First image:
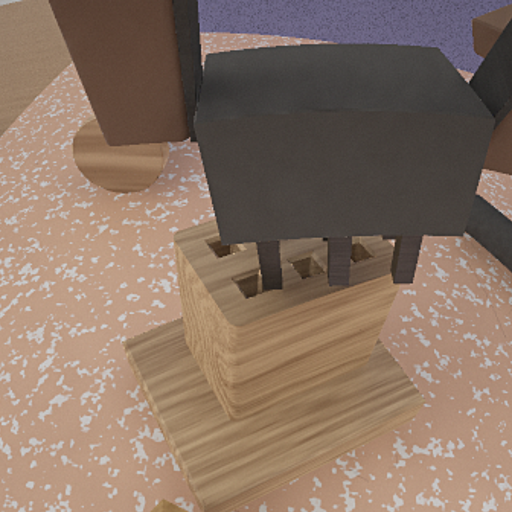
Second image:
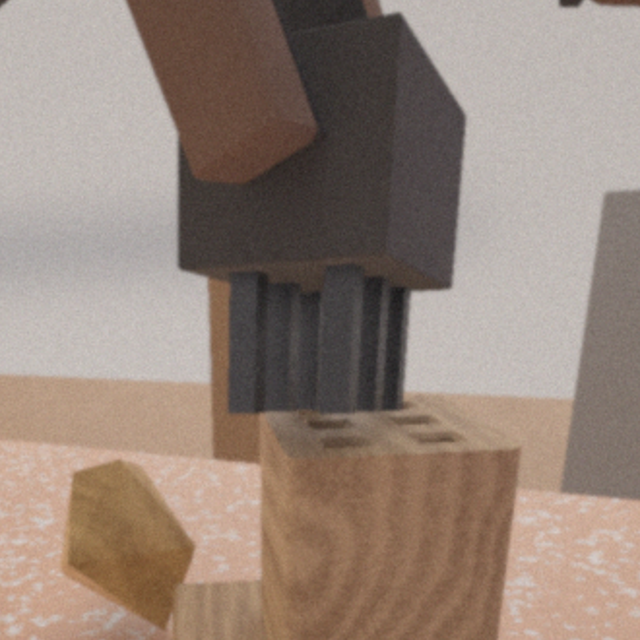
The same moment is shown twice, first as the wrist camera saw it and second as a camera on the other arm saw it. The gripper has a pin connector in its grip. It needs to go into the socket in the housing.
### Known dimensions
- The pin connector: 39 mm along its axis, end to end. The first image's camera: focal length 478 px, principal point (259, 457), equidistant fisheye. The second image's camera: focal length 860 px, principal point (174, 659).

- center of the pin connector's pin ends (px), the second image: (321, 412)
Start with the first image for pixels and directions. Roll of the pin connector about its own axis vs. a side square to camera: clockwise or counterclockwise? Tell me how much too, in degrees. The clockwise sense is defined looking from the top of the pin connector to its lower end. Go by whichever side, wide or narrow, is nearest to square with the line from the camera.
counterclockwise, 8°
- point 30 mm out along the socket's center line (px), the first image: (311, 114)
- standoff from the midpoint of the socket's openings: 2.6 mm
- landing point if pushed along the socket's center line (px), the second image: (320, 431)
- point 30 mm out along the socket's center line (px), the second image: (384, 181)
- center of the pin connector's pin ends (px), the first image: (334, 256)
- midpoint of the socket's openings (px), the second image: (372, 422)
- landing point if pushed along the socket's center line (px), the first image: (331, 265)
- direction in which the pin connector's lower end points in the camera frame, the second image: [0.00, 0.96, 0.29]
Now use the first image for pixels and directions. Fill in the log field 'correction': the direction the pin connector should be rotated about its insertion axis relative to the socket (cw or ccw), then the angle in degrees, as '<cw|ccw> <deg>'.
ccw 27
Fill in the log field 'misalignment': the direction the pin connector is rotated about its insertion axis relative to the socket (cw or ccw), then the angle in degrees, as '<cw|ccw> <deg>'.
cw 27
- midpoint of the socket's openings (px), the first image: (292, 245)
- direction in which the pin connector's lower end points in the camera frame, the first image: [0.10, 0.36, 0.93]
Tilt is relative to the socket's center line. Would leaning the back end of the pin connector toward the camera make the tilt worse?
Yes
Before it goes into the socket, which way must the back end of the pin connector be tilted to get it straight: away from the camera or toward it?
The back end must be tilted 4° away from the camera.
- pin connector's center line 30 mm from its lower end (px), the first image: (335, 120)
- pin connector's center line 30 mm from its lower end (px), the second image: (332, 165)
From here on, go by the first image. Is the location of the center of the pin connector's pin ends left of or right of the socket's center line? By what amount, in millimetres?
right, 8.4 mm
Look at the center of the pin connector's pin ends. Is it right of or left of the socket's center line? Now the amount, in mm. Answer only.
right, 8.4 mm
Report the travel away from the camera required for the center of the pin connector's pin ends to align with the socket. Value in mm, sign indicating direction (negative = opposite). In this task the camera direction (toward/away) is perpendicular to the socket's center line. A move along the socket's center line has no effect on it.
3.4
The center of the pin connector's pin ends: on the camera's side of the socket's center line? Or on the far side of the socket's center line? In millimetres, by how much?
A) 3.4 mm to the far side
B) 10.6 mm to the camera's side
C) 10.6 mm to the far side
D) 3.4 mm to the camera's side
D
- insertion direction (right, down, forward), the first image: [-0.05, 0.39, 0.92]
